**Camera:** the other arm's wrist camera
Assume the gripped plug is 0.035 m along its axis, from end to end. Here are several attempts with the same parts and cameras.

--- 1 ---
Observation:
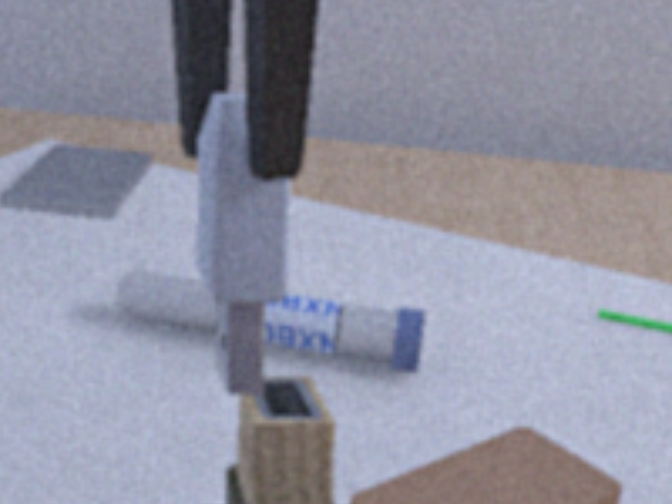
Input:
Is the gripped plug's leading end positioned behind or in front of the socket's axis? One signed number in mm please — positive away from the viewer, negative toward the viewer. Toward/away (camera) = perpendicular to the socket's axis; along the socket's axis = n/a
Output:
-1
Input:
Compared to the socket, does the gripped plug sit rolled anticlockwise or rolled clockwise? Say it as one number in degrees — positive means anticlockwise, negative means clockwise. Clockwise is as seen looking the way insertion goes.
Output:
2
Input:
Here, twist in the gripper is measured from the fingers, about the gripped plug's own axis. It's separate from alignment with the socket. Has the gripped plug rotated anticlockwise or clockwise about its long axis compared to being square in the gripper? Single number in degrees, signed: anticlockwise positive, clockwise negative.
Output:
-15
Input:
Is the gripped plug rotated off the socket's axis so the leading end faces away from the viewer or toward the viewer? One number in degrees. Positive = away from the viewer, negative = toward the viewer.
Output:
1
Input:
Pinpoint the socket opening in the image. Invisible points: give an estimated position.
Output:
[284, 398]
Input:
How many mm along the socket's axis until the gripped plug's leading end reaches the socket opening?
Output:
3 mm

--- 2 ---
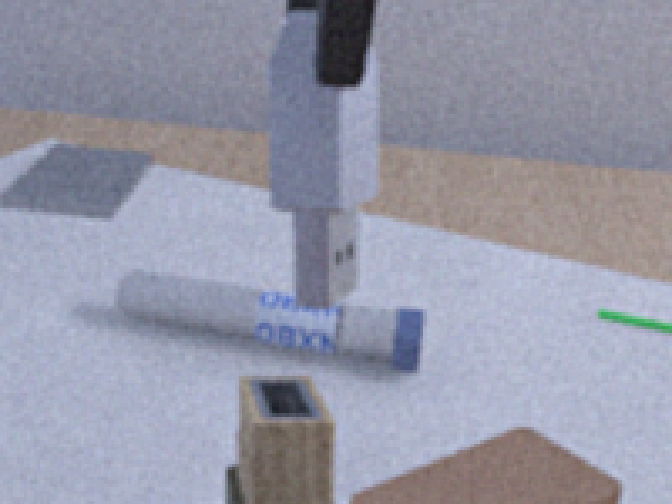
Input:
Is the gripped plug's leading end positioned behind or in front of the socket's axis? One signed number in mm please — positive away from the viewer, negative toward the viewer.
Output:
2
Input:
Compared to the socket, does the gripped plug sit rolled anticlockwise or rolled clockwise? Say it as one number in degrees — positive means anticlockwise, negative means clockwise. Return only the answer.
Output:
-29
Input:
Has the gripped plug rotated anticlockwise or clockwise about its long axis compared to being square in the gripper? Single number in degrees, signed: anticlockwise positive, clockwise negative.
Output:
-29
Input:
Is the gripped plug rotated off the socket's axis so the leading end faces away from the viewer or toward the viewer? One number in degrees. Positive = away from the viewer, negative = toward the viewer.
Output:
-1
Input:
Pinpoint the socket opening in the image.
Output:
[284, 398]
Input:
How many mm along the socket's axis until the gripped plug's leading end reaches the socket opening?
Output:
13 mm

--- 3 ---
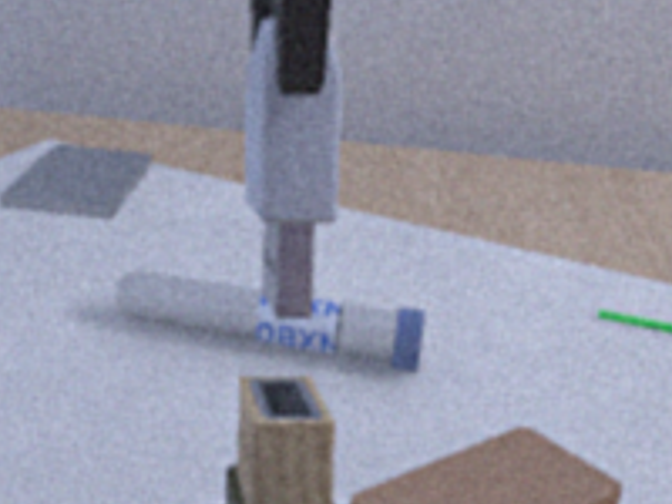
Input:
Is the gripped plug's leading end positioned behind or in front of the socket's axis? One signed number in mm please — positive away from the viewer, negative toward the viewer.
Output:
0
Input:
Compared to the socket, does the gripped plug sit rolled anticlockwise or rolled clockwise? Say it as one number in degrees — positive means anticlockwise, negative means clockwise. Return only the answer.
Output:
0
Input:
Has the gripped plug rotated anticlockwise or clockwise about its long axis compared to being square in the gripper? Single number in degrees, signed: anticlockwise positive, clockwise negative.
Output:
0
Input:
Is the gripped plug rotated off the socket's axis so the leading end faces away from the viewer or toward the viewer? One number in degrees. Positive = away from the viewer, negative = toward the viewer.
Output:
0
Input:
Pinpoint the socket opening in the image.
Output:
[284, 398]
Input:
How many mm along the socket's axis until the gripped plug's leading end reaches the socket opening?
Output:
12 mm

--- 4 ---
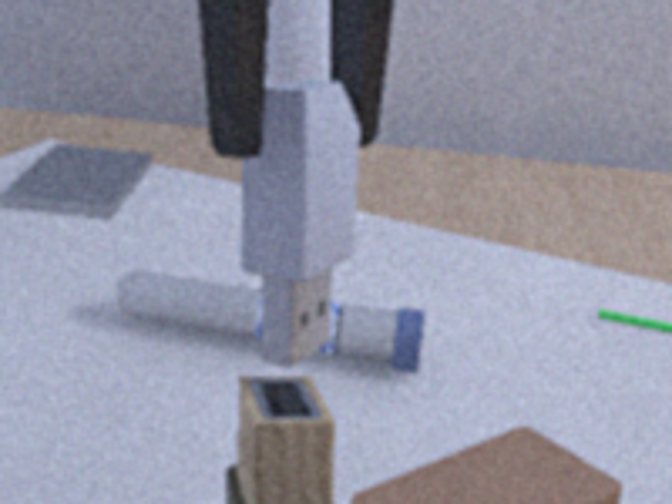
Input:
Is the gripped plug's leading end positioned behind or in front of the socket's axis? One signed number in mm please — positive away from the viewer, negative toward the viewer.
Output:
8
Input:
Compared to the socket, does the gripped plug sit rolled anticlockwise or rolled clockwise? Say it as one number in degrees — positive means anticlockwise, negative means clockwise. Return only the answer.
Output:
-35
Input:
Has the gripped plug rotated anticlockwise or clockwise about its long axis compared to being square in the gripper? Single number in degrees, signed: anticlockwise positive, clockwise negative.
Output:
17
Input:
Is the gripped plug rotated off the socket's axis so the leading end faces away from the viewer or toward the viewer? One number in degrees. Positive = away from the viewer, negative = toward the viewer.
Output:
3
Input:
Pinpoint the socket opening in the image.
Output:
[284, 398]
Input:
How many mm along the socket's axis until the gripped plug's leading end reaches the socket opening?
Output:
4 mm

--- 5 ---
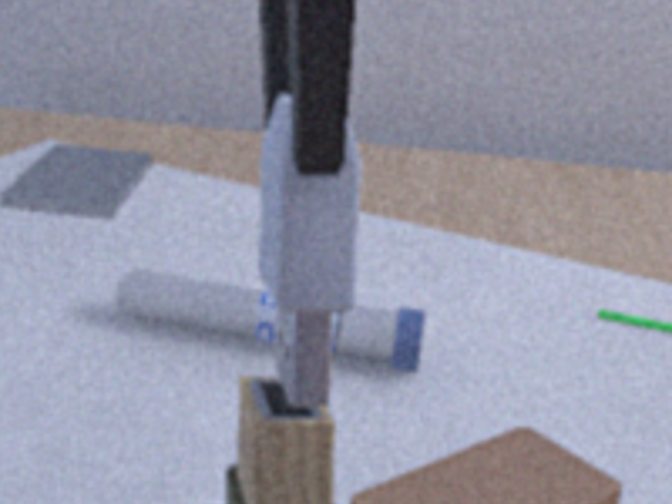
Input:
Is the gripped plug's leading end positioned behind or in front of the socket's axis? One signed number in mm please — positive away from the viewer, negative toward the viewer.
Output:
-3
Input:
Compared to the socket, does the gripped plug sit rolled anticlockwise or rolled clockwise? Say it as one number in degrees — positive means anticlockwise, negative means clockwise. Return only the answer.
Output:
0
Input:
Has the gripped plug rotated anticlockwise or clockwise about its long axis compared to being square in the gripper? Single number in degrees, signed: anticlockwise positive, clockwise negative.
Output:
0
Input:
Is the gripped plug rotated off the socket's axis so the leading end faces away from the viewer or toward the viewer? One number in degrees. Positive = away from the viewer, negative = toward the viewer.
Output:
1
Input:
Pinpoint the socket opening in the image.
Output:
[284, 398]
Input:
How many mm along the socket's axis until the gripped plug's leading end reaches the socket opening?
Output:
3 mm

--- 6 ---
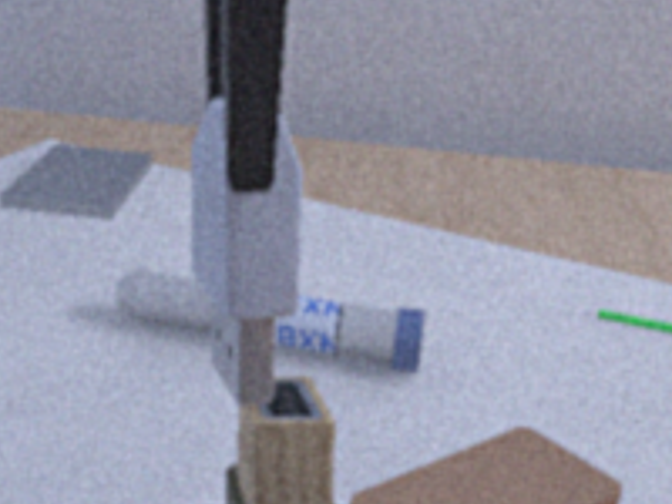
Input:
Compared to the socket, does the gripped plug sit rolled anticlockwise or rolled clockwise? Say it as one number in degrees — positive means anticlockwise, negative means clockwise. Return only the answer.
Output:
11
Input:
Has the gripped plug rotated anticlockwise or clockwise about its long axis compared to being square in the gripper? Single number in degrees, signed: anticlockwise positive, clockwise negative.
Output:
10
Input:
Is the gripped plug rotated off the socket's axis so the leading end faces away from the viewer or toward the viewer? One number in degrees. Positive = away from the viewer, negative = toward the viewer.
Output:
8
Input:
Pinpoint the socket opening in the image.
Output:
[284, 398]
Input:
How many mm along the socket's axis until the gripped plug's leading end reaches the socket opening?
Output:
2 mm

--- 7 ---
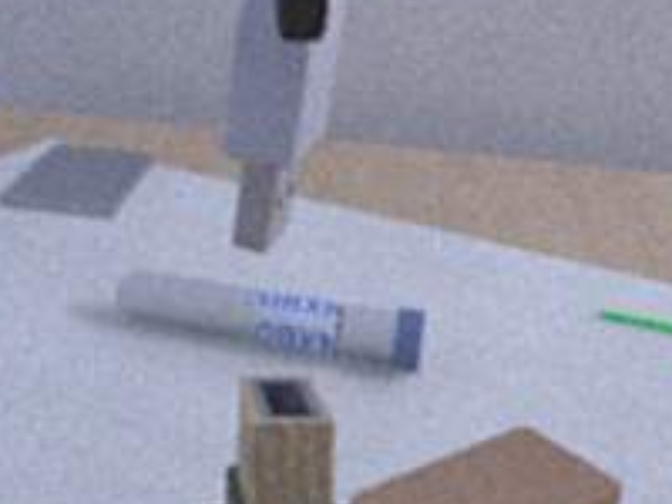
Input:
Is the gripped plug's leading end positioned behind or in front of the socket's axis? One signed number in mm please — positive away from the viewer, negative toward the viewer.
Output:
3
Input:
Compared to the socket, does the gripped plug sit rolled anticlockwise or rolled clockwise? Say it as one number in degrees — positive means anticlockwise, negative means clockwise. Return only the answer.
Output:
-23
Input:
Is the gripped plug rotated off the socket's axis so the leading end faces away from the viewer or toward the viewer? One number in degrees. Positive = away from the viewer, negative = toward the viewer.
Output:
13
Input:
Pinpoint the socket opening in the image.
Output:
[284, 398]
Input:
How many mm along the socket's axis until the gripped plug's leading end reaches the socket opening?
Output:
20 mm

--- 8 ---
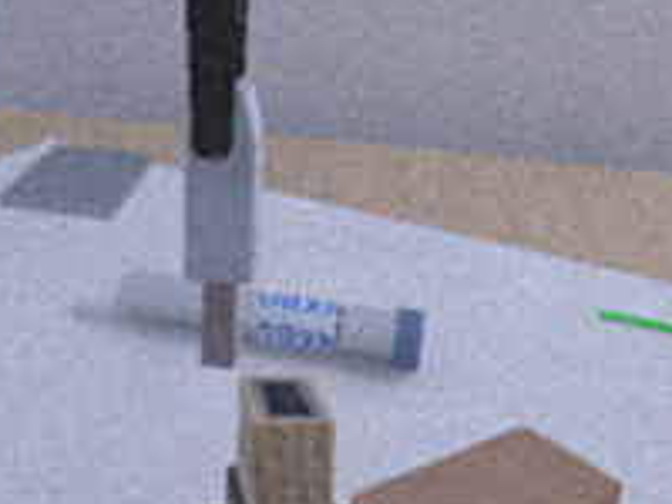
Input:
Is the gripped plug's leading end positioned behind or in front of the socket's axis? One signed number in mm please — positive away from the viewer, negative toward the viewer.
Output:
6
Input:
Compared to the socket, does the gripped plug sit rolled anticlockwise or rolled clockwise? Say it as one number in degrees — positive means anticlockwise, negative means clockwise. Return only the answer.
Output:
-9
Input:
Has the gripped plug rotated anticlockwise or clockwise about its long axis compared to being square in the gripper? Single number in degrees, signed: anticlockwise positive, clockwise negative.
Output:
0
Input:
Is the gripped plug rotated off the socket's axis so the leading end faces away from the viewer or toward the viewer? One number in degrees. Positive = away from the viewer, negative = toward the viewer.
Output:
5
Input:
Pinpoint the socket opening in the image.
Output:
[284, 398]
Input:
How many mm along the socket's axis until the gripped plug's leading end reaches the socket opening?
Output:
4 mm
